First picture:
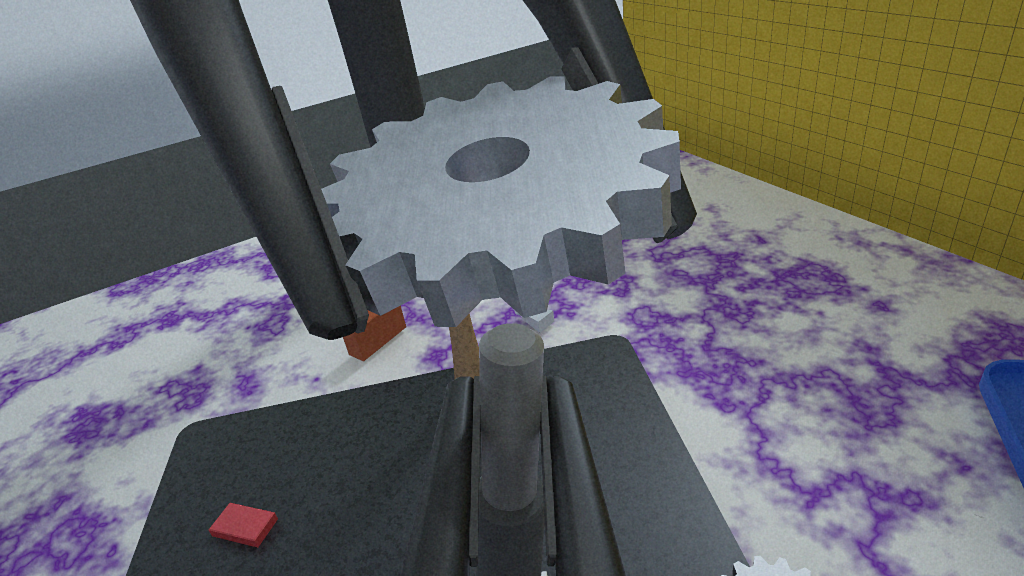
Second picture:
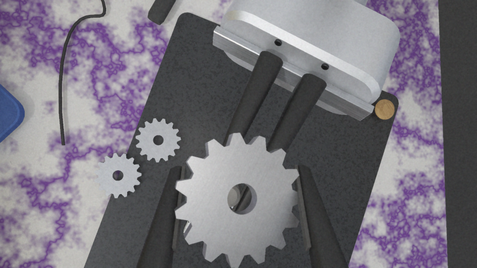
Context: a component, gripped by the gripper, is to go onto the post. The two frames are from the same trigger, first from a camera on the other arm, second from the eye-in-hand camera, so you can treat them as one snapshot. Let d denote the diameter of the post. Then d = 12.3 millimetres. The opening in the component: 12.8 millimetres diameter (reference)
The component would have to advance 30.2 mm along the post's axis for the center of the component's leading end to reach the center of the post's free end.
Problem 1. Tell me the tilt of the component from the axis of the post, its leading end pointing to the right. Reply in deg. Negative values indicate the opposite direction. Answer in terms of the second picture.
-14
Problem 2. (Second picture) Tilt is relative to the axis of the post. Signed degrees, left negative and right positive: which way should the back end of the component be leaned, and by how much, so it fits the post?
-14°
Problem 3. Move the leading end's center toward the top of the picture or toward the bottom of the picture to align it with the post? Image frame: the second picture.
Down
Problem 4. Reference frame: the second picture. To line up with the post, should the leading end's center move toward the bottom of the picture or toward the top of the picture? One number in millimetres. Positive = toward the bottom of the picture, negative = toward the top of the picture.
+2.9
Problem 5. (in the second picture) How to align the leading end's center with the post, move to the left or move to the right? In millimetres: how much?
4.4 mm left
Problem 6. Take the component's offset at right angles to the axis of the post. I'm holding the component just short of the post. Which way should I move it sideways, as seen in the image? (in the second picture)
Left.
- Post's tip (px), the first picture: (511, 337)
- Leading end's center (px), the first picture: (498, 202)
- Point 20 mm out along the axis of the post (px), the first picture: (513, 244)
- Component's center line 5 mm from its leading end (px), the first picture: (491, 174)
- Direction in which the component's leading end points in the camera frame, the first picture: [0.20, 0.75, 0.64]
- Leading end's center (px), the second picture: (237, 196)
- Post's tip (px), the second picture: (228, 196)
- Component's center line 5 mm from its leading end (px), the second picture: (240, 198)
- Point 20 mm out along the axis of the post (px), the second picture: (228, 200)
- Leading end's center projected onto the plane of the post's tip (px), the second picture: (237, 190)
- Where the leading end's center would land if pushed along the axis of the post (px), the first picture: (498, 353)
